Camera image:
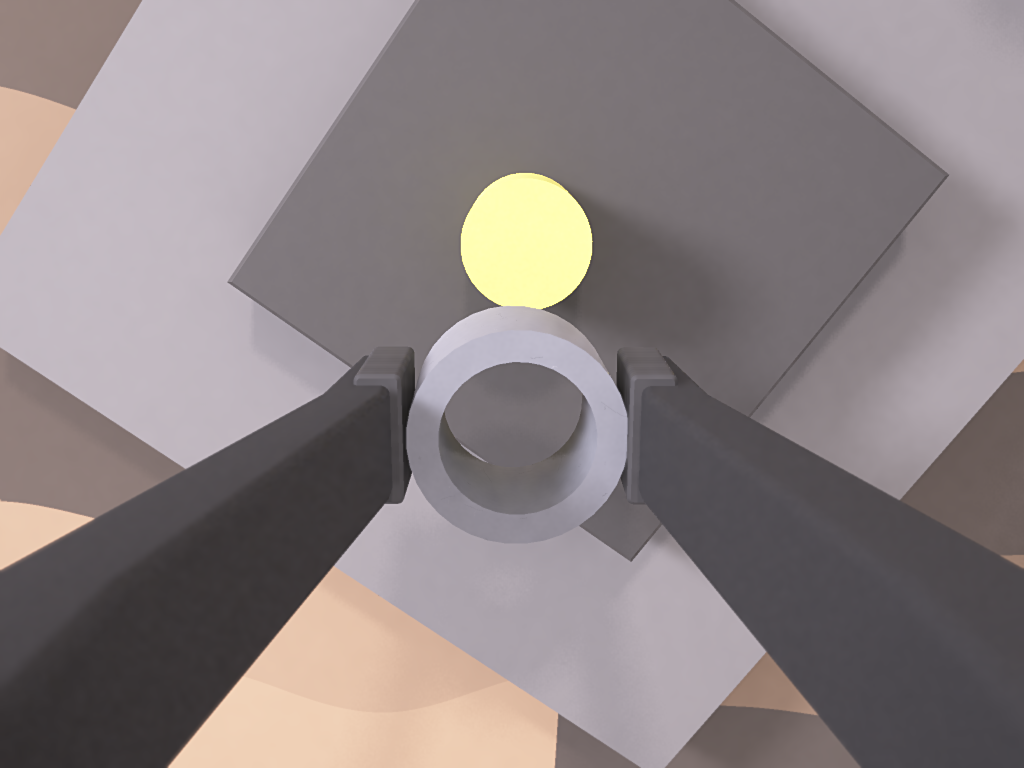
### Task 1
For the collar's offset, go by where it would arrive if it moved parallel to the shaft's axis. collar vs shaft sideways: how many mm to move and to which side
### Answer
2.2 mm, right
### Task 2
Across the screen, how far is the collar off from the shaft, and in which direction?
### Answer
2.2 mm to the left
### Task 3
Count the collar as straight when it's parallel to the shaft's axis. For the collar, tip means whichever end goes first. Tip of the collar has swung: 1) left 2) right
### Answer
1
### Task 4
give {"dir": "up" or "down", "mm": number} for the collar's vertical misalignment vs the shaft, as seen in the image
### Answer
{"dir": "down", "mm": 24.4}
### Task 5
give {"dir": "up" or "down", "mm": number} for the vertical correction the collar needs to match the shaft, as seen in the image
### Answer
{"dir": "up", "mm": 24.4}
